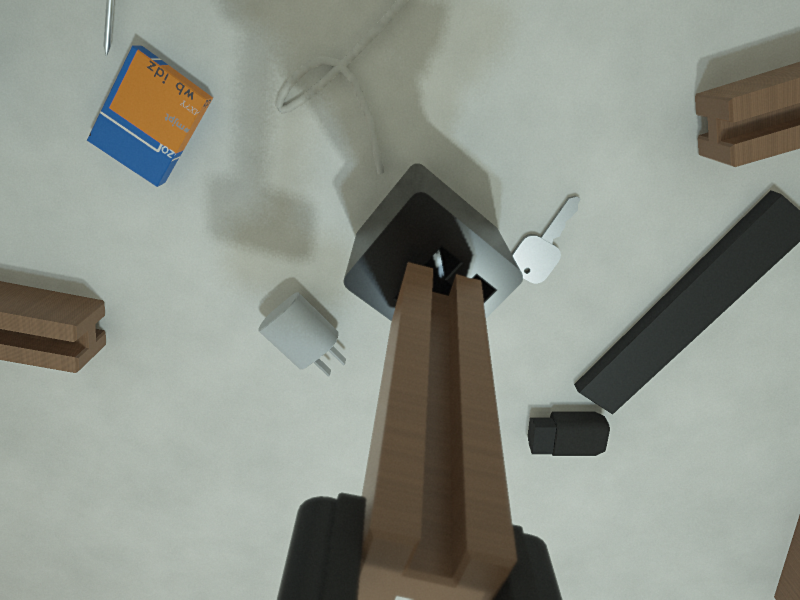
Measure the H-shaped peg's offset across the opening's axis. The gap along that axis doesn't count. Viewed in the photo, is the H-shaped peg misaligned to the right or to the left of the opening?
Left
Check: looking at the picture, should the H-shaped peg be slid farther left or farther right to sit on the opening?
Farther right
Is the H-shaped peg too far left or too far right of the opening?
left
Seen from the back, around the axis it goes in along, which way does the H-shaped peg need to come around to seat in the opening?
Clockwise
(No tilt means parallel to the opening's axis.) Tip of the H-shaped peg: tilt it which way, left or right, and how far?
5° to the left
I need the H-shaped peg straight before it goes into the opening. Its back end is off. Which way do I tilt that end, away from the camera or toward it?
Toward the camera.
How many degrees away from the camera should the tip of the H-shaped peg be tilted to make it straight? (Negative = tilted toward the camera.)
4°
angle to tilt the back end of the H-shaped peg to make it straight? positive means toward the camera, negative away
+4°
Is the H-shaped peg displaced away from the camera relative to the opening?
No
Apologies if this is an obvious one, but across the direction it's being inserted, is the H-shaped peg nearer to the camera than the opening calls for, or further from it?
nearer
